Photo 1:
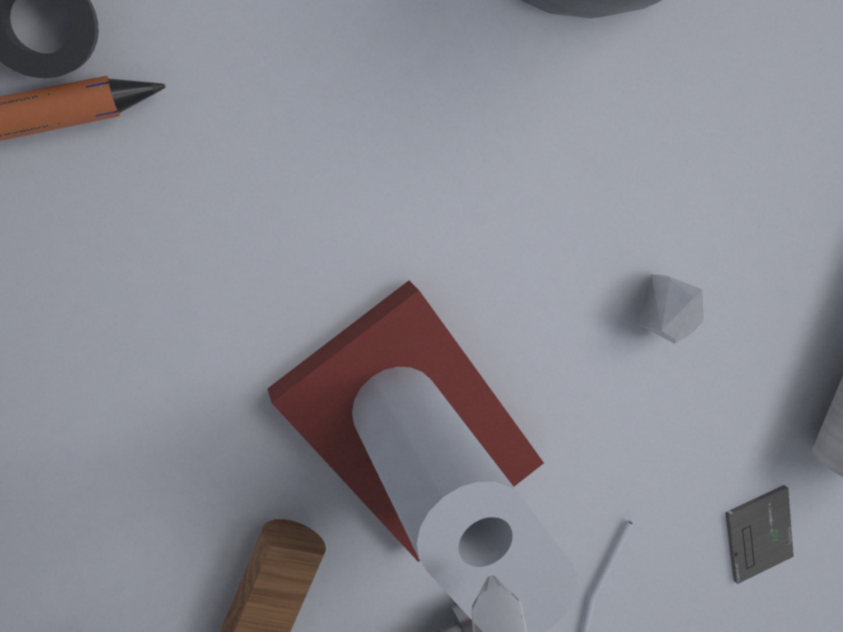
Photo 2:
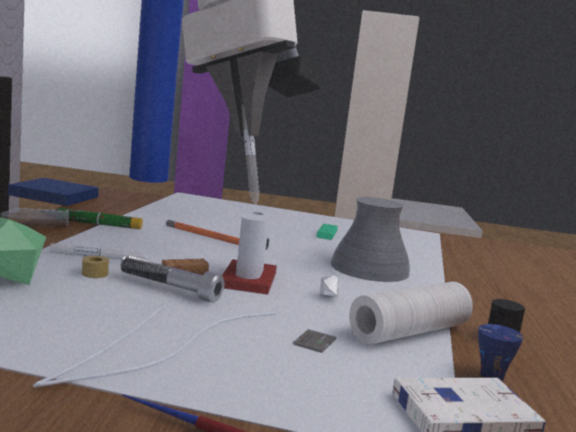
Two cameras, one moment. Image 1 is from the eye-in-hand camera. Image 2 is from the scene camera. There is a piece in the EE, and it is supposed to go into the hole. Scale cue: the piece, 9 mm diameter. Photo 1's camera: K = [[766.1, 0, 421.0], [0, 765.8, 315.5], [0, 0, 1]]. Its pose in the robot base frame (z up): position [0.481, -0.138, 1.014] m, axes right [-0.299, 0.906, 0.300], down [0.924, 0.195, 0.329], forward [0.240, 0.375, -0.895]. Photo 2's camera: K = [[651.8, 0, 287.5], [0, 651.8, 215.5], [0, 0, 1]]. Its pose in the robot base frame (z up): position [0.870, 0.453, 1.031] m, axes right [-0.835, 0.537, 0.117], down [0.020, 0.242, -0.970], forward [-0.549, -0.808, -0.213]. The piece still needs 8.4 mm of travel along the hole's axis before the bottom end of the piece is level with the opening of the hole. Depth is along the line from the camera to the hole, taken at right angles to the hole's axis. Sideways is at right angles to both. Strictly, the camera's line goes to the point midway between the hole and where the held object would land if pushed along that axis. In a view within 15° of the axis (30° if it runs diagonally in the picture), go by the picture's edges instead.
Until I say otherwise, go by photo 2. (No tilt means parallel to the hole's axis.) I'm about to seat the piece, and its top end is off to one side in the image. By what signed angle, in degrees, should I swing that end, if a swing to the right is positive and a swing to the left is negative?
11.8°
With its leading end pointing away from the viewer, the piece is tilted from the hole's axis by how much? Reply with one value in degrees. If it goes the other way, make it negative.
-11.5
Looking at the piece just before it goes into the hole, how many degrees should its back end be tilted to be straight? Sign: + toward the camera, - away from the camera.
+11.5°
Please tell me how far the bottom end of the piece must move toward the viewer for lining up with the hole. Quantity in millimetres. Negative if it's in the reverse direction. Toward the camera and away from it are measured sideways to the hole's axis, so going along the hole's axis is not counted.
-0.2
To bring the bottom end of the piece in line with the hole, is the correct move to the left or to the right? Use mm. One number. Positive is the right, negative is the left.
2.9
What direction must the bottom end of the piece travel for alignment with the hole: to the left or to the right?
Right
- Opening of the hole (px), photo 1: x=485, y=542
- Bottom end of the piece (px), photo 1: x=491, y=580
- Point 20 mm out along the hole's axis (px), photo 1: x=529, y=611
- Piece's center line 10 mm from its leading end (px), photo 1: x=497, y=618
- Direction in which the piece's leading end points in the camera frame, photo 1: [-0.02, -0.33, 0.94]
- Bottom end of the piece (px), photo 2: x=255, y=204
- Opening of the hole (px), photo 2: x=257, y=213
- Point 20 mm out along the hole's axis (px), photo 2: x=260, y=192
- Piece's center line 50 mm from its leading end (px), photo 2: x=250, y=151
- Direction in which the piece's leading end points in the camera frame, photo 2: [0.10, 1.00, 0.02]
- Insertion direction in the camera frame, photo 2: [-0.12, 0.97, 0.21]
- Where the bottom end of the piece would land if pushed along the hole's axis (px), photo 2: x=254, y=213
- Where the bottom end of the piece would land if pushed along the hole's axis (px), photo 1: x=475, y=553
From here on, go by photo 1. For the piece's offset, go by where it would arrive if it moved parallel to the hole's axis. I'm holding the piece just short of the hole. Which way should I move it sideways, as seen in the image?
Right.
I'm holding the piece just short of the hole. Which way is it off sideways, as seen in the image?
Left.
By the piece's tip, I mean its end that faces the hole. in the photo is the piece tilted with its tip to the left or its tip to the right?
right
